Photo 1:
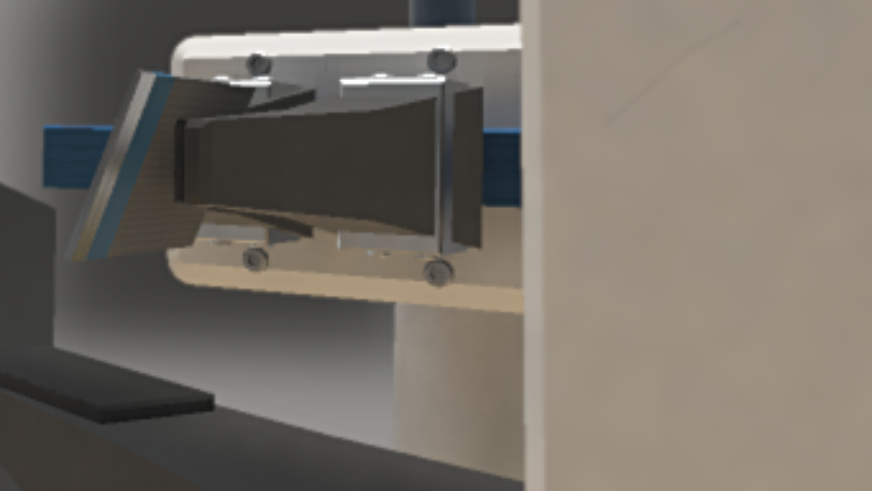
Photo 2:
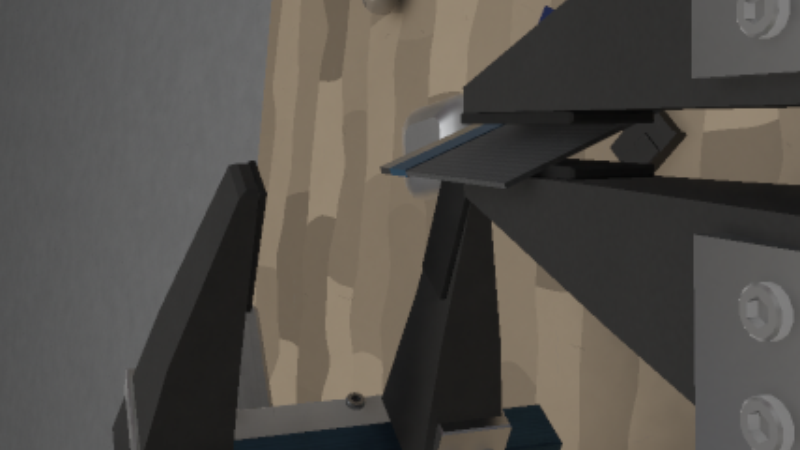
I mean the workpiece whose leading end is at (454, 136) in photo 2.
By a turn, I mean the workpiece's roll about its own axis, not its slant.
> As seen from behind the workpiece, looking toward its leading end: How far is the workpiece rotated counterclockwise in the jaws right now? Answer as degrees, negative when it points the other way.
22
